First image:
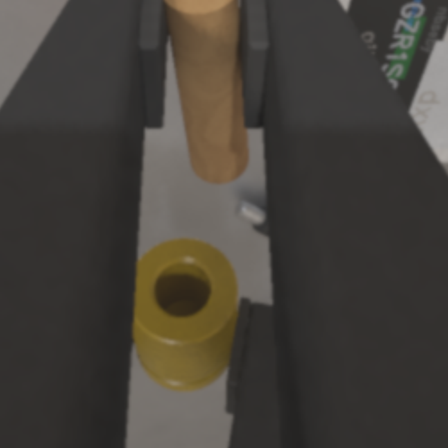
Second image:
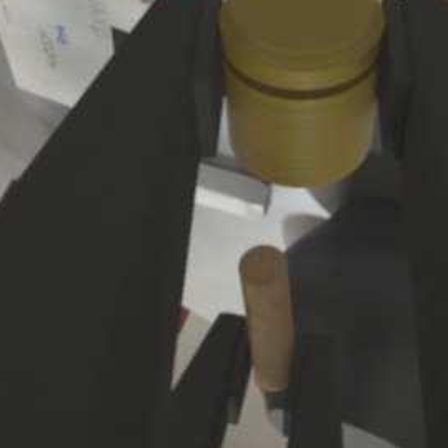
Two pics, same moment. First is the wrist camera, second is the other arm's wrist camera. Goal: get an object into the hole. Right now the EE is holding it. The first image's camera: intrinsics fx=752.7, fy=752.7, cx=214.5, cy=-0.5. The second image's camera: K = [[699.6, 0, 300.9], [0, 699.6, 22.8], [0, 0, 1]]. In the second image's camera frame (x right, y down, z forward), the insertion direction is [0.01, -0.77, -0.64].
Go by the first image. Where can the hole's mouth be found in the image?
[182, 287]

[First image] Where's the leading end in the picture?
[220, 161]

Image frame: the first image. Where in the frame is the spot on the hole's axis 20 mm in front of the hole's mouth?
[179, 231]

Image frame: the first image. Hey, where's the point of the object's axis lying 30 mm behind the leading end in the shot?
[205, 34]

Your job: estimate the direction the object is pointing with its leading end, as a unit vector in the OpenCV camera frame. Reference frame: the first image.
[0.07, 0.69, 0.72]

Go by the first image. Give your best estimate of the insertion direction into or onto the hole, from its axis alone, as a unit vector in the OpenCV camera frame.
[0.00, 0.74, 0.67]

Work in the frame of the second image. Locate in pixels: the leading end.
[262, 261]

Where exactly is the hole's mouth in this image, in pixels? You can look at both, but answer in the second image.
[300, 131]

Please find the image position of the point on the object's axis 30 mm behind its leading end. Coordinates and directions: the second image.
[272, 348]

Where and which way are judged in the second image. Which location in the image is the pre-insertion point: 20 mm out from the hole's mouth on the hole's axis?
[299, 212]

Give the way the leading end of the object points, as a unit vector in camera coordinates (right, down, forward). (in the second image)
[-0.04, -0.81, -0.58]

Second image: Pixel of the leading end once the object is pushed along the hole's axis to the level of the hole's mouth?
[255, 119]

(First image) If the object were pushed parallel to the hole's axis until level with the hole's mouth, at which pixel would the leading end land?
[219, 282]

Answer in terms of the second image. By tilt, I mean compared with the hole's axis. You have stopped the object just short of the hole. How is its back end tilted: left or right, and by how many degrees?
Right, 3°

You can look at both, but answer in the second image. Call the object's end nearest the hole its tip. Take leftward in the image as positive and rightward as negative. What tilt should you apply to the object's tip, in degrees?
-3°

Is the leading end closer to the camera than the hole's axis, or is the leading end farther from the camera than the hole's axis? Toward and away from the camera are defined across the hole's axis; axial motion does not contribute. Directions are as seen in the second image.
farther

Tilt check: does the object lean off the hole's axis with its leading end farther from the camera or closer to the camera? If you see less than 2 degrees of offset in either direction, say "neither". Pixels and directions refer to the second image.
farther

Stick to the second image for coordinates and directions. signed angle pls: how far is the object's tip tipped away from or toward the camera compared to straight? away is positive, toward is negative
+4°
